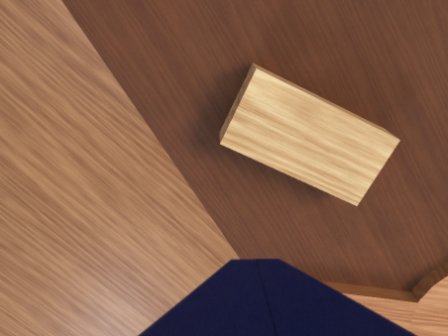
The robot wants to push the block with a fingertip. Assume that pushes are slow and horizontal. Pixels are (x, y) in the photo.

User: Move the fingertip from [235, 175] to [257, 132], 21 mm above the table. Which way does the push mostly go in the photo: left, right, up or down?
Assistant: up

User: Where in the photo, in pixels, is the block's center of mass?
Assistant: [305, 136]

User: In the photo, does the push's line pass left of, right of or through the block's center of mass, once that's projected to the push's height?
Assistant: Left of it

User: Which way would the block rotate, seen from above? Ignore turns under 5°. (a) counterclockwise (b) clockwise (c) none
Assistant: b
